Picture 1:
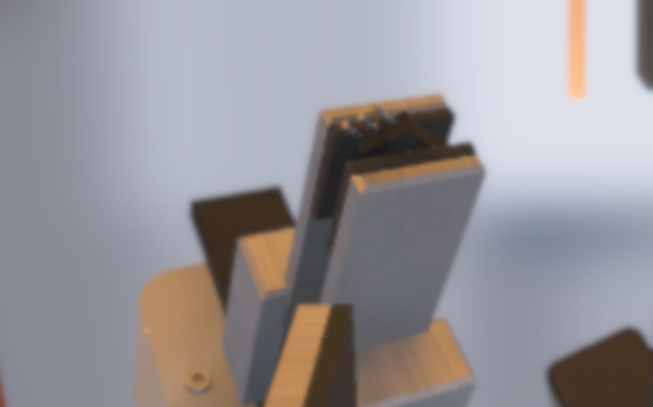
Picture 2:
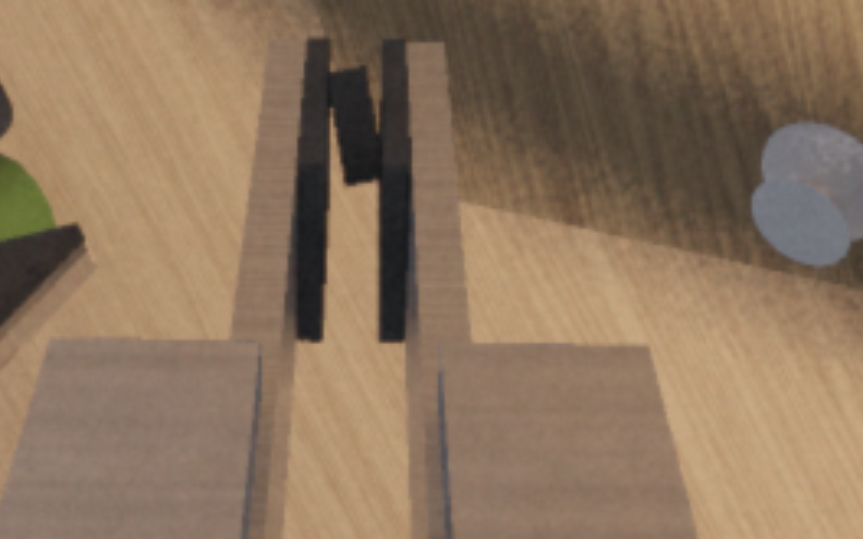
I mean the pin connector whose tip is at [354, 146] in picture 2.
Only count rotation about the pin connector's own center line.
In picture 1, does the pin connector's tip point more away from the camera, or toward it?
Toward
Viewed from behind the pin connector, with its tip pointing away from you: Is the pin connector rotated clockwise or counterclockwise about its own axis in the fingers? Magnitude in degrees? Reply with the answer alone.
Counterclockwise, 12°
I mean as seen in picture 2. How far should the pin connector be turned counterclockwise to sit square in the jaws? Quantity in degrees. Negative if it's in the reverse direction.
-12
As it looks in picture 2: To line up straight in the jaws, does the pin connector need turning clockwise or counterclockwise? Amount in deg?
Clockwise, 12°
